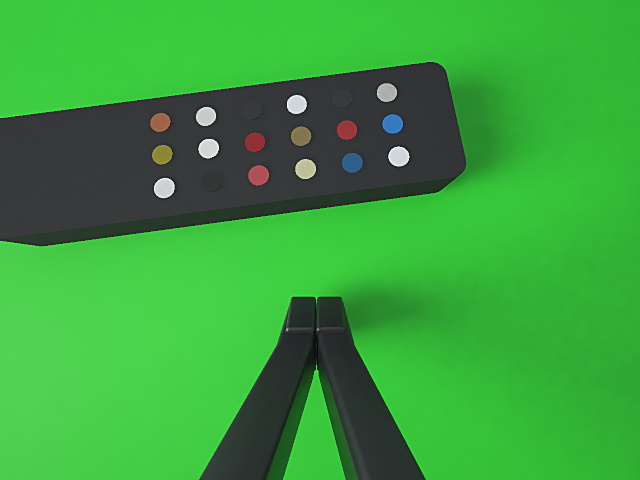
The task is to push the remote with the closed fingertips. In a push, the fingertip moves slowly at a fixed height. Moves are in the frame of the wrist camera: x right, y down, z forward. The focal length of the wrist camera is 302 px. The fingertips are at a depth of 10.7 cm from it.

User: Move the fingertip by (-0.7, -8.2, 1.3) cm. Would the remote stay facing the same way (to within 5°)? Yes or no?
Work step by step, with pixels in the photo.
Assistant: The push goes from (316, 316) to (298, 99).
In the photo, it goes mostly up.
The center of mass is at (228, 157).
The push's line passes right of the center of mass.
Pushing up, right of the center of mass, turns it counterclockwise.
Answer: No

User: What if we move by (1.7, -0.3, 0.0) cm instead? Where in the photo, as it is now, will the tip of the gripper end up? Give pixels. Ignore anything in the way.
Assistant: (366, 307)
